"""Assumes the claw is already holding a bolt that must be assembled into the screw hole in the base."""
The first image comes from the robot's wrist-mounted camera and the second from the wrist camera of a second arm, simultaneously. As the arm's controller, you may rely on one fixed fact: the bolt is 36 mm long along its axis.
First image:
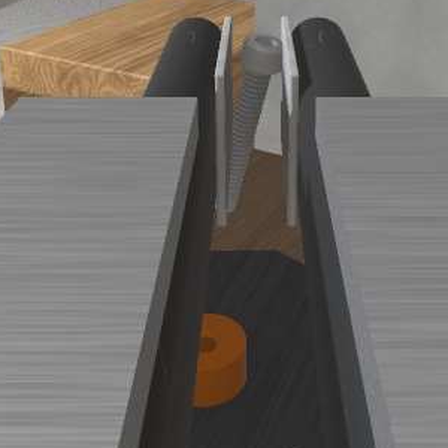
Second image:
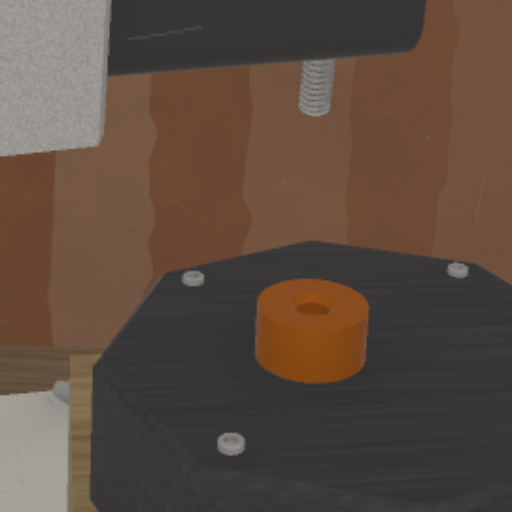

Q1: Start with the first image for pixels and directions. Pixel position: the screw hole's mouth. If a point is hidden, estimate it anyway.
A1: x=203, y=340

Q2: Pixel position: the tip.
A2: x=223, y=204

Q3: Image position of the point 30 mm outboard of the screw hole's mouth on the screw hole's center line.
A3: x=200, y=218

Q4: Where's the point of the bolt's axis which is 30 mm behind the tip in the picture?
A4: x=259, y=69

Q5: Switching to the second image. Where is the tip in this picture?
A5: x=314, y=107

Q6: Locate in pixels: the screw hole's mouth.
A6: x=313, y=304

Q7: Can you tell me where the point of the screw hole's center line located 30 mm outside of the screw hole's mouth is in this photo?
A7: x=324, y=132

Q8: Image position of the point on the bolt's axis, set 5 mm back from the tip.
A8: x=317, y=80

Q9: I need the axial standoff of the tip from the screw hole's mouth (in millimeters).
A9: 36.3 mm

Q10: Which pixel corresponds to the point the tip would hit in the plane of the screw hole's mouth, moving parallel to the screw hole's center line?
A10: x=300, y=323

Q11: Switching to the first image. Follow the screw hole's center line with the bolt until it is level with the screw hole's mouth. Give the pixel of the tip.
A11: x=225, y=357

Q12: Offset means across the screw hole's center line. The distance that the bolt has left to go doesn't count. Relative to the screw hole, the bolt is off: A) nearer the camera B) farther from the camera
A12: A

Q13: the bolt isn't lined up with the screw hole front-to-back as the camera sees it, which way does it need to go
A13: back, away from the camera

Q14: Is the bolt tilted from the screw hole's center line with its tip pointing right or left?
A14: Left

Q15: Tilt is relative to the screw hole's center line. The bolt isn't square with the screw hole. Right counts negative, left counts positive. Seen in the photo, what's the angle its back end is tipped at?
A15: -12.9°

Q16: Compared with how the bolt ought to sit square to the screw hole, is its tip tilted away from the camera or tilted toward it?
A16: Away from the camera

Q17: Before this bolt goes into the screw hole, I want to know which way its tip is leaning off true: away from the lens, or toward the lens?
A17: Away from the lens
